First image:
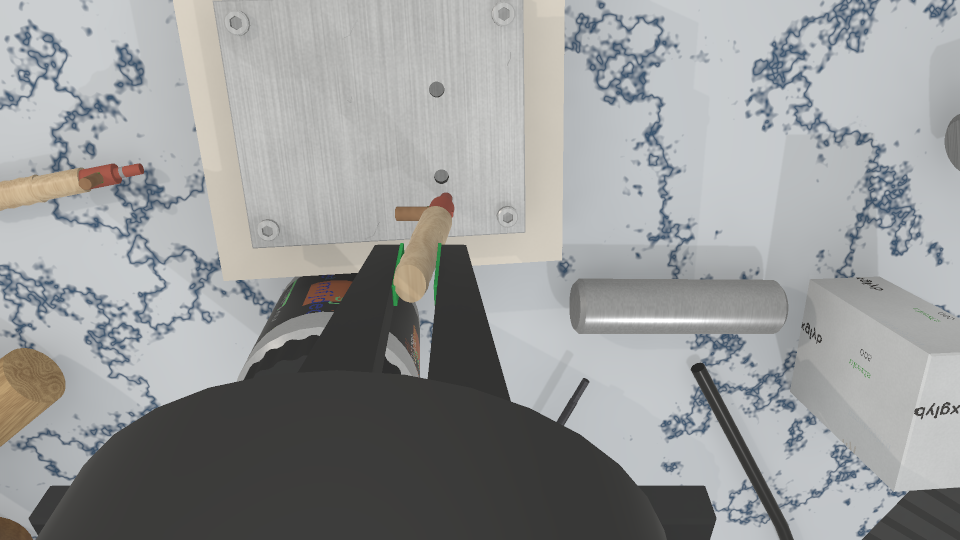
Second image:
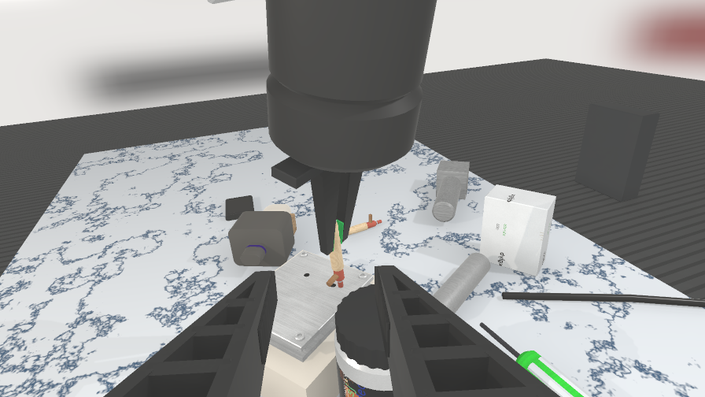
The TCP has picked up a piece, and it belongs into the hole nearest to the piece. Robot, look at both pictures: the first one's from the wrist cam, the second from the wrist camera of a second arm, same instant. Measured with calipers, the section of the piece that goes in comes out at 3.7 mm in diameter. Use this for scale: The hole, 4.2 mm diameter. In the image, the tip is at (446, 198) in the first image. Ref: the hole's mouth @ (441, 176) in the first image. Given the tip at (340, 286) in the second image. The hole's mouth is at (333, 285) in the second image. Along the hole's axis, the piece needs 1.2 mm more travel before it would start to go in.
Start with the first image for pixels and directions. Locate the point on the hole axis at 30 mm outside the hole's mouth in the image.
(445, 202)
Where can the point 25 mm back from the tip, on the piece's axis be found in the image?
(432, 229)
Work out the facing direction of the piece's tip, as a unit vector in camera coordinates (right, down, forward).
[0.09, -0.41, 0.91]
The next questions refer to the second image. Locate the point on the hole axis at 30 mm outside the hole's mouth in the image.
(329, 248)
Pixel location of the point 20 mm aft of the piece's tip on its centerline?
(337, 265)
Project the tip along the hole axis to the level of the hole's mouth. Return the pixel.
(340, 287)
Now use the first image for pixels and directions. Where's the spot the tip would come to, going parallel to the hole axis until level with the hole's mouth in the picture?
(446, 197)
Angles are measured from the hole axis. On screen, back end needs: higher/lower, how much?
Higher, 4.5°
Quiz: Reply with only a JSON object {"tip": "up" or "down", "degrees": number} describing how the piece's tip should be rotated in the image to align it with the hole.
{"tip": "down", "degrees": 4.5}
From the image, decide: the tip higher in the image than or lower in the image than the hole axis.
lower
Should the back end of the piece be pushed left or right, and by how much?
Right, 10.0°
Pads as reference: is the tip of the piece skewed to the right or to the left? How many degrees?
4.9 degrees right
